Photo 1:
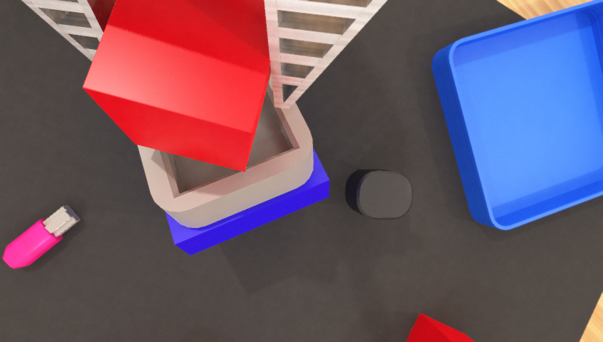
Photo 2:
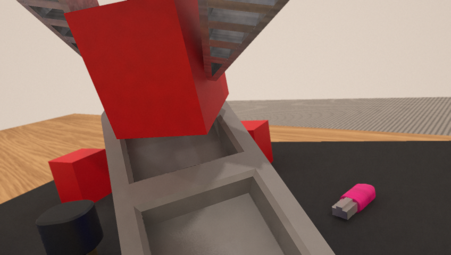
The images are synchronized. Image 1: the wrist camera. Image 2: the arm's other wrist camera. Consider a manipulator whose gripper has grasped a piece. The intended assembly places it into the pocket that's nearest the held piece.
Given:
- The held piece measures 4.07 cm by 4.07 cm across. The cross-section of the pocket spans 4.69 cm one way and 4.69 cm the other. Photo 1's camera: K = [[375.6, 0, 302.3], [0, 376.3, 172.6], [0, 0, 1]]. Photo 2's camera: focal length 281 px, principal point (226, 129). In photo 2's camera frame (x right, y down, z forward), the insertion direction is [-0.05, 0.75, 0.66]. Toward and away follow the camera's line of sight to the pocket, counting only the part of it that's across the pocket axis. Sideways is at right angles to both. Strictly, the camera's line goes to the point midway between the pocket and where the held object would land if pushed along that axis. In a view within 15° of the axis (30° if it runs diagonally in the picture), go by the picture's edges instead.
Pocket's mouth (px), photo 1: (218, 120)
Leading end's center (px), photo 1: (206, 108)
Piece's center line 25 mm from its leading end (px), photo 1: (201, 80)
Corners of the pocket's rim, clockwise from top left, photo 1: (148, 97), (252, 60), (293, 145), (177, 191)
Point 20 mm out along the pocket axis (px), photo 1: (203, 90)
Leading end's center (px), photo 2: (177, 114)
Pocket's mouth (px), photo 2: (174, 129)
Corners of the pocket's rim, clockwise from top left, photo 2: (117, 111), (203, 94), (238, 149), (133, 179)
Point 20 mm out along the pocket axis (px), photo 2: (171, 95)
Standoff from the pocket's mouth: 9.1 mm
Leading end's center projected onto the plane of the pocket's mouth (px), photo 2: (179, 129)
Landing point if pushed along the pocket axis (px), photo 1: (212, 121)
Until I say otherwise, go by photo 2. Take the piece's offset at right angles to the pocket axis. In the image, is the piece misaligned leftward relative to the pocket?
No
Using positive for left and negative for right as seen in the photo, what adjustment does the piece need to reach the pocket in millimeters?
+2.2 mm
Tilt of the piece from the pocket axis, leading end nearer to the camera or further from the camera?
Nearer
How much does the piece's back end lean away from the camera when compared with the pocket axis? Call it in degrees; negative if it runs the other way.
15.7
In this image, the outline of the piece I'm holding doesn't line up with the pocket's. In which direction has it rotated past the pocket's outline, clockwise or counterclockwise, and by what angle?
Clockwise, 34.9°.
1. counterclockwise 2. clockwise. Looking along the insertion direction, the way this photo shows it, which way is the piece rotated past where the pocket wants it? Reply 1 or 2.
2
